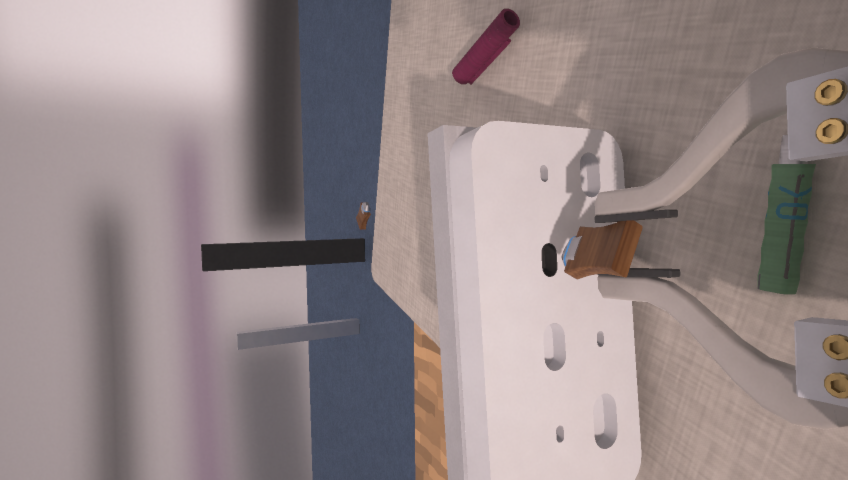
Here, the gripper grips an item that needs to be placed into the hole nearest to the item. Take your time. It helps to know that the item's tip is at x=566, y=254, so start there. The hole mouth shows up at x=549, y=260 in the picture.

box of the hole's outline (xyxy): [541, 243, 557, 276]
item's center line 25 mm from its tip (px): x=618, y=248
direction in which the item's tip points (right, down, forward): [-0.38, 0.08, 0.92]
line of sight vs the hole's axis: 41°
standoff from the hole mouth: 11 mm
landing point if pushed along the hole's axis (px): x=546, y=255

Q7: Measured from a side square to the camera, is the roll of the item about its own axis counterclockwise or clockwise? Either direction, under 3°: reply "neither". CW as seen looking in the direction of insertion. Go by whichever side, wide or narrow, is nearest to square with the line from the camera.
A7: clockwise

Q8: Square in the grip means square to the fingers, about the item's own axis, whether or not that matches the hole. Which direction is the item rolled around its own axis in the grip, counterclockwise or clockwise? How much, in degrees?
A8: clockwise, 30°

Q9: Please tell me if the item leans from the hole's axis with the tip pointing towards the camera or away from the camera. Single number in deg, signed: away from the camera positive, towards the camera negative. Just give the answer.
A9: 4

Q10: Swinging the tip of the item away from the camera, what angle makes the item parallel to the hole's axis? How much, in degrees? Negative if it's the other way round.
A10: -4

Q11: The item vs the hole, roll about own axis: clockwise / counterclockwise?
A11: clockwise

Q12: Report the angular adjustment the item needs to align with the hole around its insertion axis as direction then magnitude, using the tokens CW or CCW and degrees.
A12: CCW 30

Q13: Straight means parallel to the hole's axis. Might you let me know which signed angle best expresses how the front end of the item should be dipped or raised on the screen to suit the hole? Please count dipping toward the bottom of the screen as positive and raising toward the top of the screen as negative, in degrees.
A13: -3°

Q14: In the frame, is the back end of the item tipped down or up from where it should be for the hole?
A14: up

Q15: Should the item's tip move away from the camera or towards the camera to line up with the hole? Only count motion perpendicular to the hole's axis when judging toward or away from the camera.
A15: away

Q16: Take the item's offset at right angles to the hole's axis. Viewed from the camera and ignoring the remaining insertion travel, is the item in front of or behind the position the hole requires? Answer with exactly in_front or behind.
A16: in_front
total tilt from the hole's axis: 5°
